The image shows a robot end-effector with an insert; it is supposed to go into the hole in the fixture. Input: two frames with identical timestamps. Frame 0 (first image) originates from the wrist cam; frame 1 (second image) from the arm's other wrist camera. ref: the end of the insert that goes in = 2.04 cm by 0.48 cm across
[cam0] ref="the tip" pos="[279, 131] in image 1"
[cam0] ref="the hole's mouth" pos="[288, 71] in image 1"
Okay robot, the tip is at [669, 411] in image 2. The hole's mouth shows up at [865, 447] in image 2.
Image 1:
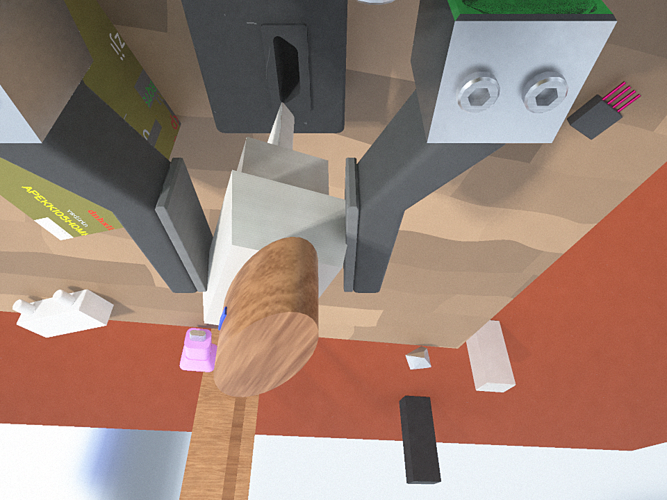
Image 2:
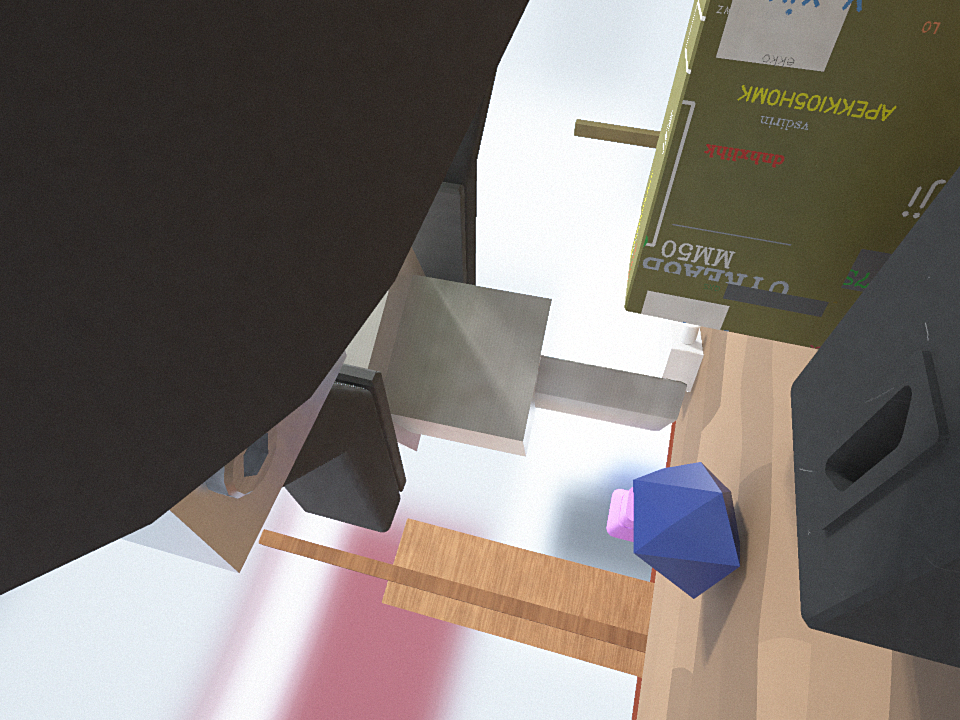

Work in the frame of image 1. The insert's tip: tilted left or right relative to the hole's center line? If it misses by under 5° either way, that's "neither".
neither

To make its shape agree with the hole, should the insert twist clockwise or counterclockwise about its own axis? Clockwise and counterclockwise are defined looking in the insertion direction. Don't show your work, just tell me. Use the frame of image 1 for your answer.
Counterclockwise

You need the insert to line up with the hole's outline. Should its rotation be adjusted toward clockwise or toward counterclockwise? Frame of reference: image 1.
It should be adjusted toward counterclockwise.

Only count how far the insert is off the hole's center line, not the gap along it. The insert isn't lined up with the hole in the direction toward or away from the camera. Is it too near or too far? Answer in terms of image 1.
Too far

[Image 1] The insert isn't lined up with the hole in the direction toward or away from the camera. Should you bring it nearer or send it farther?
Nearer

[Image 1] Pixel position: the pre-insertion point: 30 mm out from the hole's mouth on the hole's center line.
[281, 131]

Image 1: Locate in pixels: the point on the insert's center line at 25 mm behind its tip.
[274, 195]

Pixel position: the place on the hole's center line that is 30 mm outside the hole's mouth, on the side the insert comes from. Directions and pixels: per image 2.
[646, 400]

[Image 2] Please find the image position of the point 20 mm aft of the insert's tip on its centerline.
[538, 385]

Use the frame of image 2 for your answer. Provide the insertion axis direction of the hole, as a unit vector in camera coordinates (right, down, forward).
[0.97, 0.21, -0.15]

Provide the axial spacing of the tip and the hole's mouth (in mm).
26.0

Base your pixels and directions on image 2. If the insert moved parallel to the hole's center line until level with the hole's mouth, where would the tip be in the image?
[853, 451]

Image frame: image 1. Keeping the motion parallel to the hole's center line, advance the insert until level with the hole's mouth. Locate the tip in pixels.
[285, 80]
